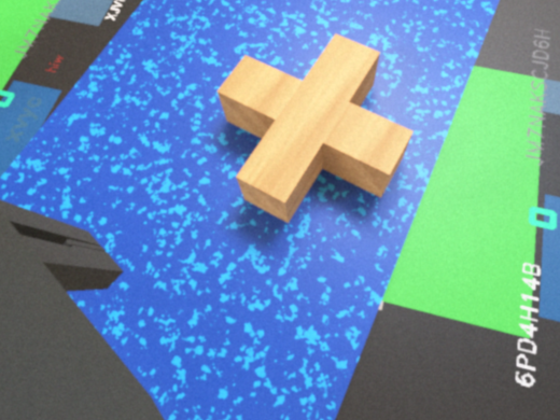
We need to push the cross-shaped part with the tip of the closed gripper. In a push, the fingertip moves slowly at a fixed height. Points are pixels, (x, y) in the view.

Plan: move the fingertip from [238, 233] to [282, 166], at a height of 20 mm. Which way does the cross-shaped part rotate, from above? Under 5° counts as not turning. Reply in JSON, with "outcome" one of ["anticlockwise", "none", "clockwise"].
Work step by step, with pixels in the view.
In the view, it goes mostly up.
The center of mass is at [312, 125]. Projected to the push's height, it's at [312, 119].
The push's line passes through the center of mass.
Pushing up, through the center of mass, slides it with almost no turn.
Answer: {"outcome": "none"}
